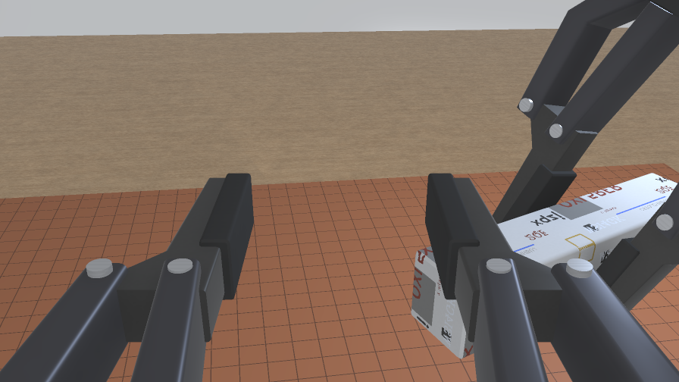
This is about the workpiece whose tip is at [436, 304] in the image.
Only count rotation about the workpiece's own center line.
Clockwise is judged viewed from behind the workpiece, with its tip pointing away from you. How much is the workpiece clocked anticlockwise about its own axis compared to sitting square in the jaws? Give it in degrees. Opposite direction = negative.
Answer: -17

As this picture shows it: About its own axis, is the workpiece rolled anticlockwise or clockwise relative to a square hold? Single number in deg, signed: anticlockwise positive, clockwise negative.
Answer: 17

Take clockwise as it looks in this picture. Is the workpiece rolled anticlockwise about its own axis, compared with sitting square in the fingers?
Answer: yes

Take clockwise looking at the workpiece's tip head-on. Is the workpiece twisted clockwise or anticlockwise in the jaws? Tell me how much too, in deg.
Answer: 17 deg anticlockwise
